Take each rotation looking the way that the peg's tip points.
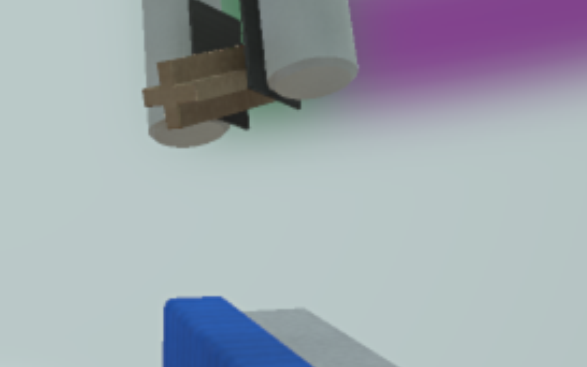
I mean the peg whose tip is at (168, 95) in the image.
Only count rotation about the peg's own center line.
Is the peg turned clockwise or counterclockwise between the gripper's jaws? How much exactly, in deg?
Counterclockwise, 13 degrees
